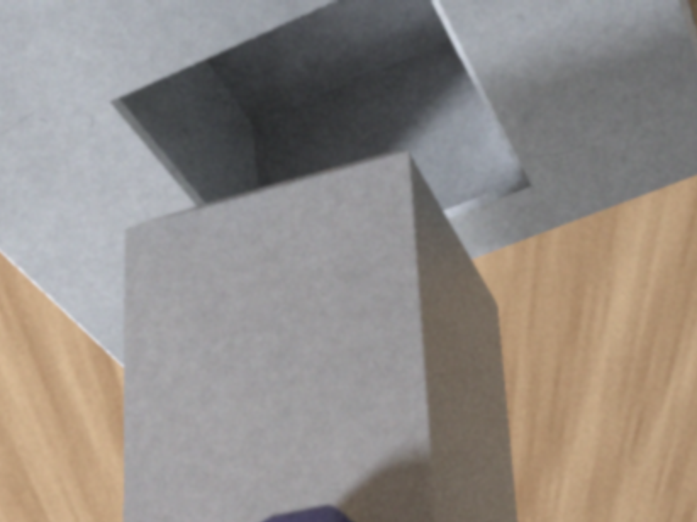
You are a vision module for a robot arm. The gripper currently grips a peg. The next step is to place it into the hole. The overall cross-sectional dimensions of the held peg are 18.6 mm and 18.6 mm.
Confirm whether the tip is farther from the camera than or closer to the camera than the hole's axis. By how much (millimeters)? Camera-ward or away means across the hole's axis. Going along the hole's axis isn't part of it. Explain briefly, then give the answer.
Tip at (320, 253), hole at (332, 146)
Gap along the axis ≈ 10.5 mm
Pushed straight in, it lands at (306, 135)
Its miss has a component of 14.3 px closer to the camera
Scale that way ≈ 10.67 px/mm
Offset = 14.3 / 10.67 = 1.3 mm
Final answer: 1.3 mm closer
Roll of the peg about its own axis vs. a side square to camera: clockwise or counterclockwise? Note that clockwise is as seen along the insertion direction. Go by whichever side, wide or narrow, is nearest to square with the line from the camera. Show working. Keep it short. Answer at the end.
Across its tip, its midline runs from (209, 282) to (437, 223)
Square to the camera, that would run from (197, 258) to (443, 248)
So it's rolled about 21° counterclockwise
Final answer: Counterclockwise
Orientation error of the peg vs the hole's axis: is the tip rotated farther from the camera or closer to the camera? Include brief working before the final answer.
Tip at (320, 253)
10 mm back along its center line: (327, 389)
If it were straight, that would be at (335, 378)
The difference has a component of 12.0 px farther from the camera
At about 9.37 px/mm, that's 12.0 / 9.37 = 1.3 mm
Its rear end leans asin(1.3 / 10) = 7° that way, so its tip points closer to the camera
Final answer: Closer
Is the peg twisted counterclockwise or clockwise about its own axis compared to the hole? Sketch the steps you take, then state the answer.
Across its tip, its midline runs from (209, 282) to (437, 223)
Matched to the hole, that would run from (212, 285) to (436, 220)
So it's rolled about 3° clockwise
Final answer: Clockwise
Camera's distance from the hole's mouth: 10.7 cm
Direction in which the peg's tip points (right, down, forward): [-0.05, -0.94, 0.33]
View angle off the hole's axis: 46°
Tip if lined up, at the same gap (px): (348, 263)
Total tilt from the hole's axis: 8°
